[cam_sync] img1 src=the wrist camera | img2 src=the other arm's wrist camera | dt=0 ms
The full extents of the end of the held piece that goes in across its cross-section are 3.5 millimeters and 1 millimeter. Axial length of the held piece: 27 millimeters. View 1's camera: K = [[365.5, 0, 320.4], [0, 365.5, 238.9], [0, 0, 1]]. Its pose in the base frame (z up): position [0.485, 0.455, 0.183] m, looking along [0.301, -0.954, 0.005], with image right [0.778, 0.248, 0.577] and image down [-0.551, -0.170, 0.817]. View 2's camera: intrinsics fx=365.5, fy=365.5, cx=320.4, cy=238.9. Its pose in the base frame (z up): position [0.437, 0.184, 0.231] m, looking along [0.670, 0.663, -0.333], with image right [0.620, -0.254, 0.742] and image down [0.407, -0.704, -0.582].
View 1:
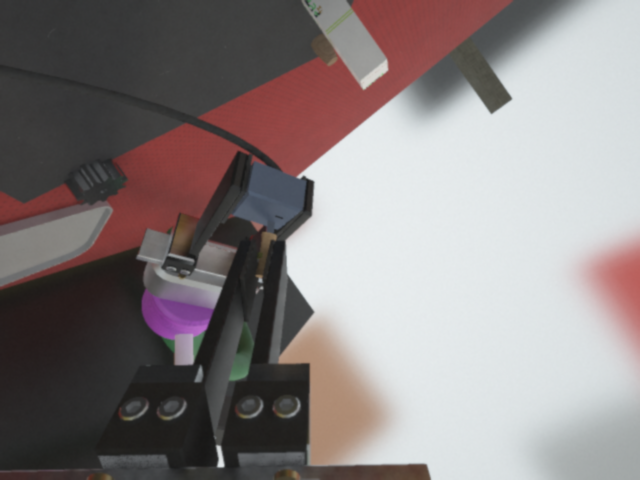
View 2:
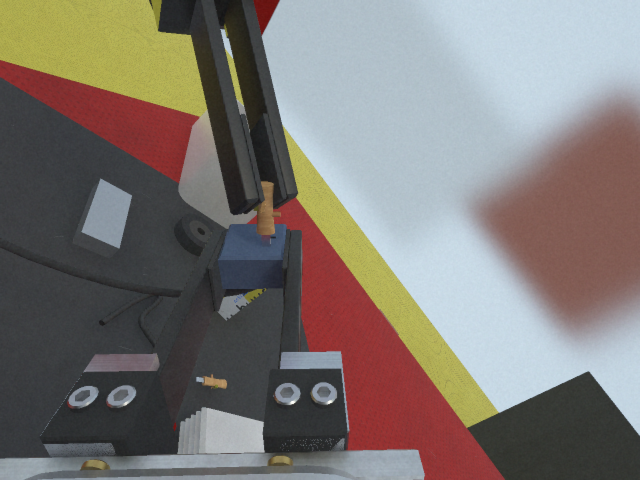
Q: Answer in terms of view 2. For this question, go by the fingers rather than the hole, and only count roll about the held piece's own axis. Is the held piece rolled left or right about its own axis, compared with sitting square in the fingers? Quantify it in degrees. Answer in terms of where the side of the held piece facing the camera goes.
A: Hard to tell from this view: somewhere between 66° left and 15° left. A closer look or another angle would help.
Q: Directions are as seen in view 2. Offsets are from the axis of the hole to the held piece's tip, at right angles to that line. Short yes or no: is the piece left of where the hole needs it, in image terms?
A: Yes
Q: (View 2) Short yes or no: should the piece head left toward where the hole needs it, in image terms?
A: No
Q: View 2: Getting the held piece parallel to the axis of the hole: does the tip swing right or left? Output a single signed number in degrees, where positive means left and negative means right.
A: -1
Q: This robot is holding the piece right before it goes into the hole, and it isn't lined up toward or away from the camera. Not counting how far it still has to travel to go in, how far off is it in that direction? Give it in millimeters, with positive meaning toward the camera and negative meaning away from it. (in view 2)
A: +6.3 mm
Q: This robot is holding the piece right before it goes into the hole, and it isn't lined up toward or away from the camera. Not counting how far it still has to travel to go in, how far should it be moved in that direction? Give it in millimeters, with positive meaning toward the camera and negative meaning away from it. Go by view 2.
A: -6.3 mm
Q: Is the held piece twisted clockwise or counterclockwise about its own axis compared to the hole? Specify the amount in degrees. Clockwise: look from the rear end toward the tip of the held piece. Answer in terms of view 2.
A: Can't tell exactly from this view: somewhere between 16° clockwise and 35° counterclockwise. I'd look again from closer, or from another side.
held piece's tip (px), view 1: [271, 221]
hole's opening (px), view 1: [279, 217]
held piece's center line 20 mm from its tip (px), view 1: [265, 261]
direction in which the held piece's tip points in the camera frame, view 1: [0.08, -0.91, 0.40]
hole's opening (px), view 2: [270, 237]
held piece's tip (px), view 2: [266, 245]
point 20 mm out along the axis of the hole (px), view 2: [268, 194]
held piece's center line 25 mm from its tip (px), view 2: [263, 189]
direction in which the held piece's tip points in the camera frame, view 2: [-0.04, 0.83, 0.56]
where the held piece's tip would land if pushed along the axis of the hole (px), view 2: [266, 246]
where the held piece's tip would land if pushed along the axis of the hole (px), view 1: [271, 221]
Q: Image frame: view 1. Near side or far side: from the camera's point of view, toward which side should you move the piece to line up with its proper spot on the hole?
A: Near side
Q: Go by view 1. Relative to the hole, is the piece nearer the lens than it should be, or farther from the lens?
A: Farther
